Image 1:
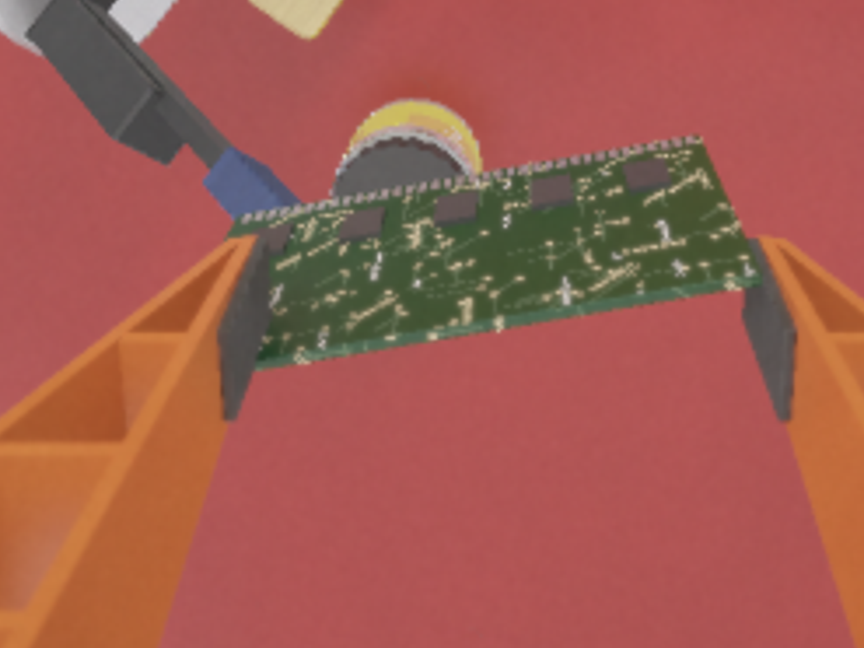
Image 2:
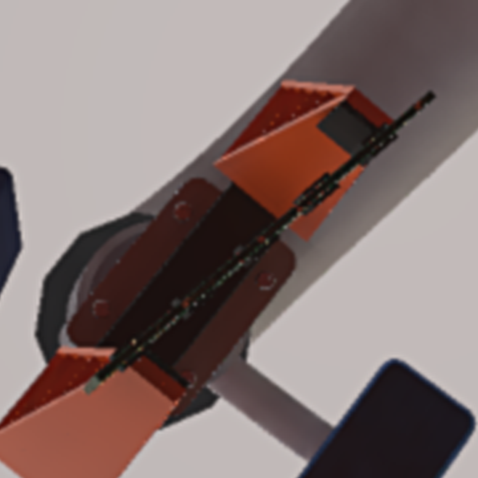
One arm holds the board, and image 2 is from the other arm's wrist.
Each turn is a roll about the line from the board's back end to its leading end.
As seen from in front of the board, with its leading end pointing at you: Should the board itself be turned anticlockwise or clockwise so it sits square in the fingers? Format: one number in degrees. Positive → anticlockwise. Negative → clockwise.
11
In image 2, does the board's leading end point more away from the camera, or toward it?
Toward
